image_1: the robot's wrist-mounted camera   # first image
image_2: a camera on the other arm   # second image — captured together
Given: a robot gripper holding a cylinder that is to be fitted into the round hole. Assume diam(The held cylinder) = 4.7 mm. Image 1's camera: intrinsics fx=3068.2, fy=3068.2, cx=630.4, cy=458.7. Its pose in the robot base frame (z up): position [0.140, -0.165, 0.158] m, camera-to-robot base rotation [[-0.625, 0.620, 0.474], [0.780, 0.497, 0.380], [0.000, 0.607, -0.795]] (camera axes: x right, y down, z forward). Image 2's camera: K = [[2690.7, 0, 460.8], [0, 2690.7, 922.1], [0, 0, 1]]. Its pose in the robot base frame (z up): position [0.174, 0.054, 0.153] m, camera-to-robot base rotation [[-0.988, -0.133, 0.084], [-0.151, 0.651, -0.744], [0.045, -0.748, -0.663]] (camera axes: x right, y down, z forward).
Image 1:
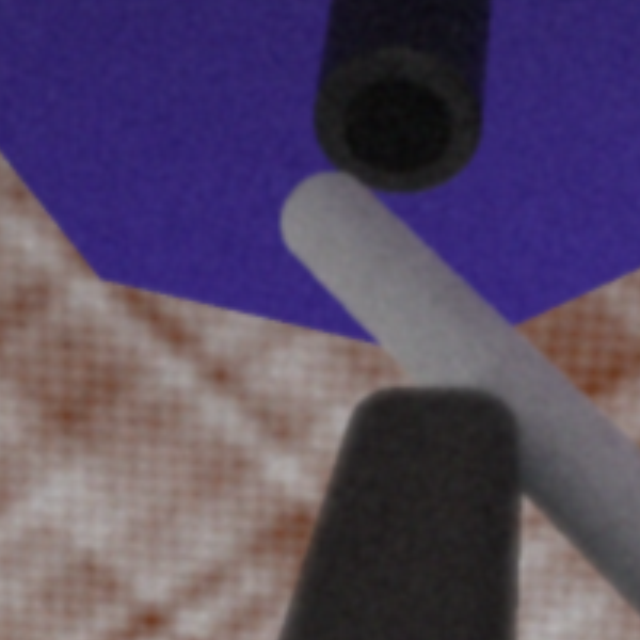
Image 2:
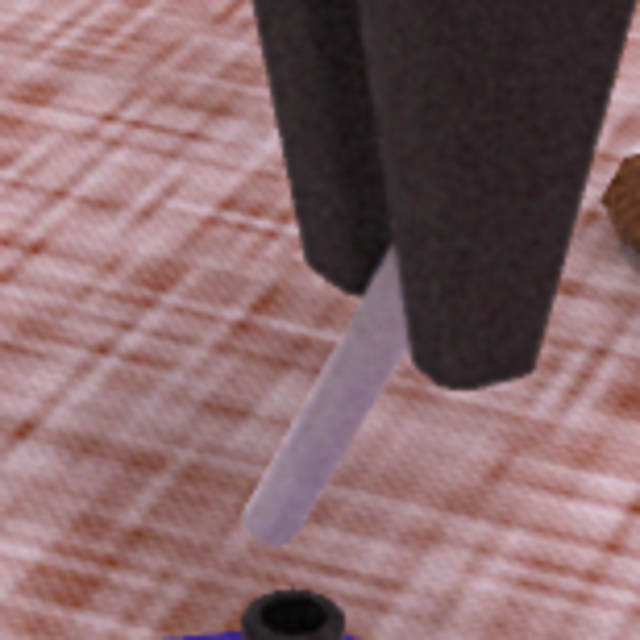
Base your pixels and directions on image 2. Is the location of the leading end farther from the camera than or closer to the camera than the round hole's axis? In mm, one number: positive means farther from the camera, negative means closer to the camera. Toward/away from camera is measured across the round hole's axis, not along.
2.5
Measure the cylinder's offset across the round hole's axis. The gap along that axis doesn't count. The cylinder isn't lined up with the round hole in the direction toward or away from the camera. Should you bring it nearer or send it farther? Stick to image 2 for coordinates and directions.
Nearer
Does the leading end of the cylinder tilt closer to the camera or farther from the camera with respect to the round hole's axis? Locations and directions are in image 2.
farther
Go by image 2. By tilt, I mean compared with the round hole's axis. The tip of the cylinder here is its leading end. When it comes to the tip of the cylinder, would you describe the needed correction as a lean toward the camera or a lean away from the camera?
Toward
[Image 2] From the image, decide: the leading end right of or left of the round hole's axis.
left
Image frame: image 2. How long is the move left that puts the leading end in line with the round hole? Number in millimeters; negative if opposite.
-1.9
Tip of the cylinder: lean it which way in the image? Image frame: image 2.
Right
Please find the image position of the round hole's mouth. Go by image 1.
(397, 126)
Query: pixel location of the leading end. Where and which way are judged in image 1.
(324, 215)
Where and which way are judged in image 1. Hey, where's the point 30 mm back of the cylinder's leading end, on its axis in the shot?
(588, 478)
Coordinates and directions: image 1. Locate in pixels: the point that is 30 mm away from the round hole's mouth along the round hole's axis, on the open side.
(354, 493)
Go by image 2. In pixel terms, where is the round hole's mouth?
(293, 616)
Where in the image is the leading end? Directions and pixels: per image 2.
(269, 523)
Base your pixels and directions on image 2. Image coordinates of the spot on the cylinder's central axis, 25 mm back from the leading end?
(381, 329)
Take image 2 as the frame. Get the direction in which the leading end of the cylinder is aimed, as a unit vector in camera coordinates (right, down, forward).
[-0.39, 0.45, 0.81]
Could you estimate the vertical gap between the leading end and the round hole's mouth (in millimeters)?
7.3 mm
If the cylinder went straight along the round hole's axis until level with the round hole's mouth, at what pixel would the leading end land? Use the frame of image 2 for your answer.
(269, 598)
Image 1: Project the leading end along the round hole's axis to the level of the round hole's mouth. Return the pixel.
(336, 136)
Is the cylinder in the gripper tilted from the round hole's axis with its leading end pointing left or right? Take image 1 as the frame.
left
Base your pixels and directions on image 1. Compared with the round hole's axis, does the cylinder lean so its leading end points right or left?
left
